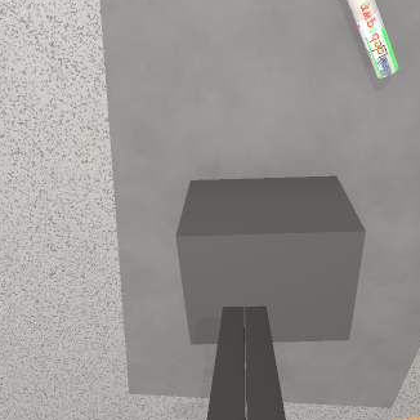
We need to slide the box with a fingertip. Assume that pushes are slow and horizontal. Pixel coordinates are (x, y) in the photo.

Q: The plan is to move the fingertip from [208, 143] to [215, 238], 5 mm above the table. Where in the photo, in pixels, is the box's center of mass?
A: [266, 256]

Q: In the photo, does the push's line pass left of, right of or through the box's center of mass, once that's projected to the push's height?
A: Left of it

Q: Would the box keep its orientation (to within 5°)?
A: No.
